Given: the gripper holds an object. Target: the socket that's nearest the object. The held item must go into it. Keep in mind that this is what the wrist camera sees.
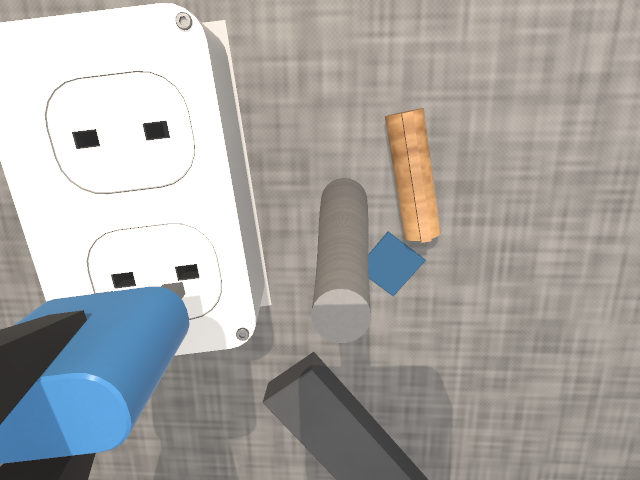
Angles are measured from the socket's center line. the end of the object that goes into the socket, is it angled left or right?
right
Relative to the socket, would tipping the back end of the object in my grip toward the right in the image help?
Yes
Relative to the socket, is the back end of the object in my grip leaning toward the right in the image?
No
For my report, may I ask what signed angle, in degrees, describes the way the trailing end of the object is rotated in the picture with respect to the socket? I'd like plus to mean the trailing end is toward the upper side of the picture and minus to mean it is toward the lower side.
-2°
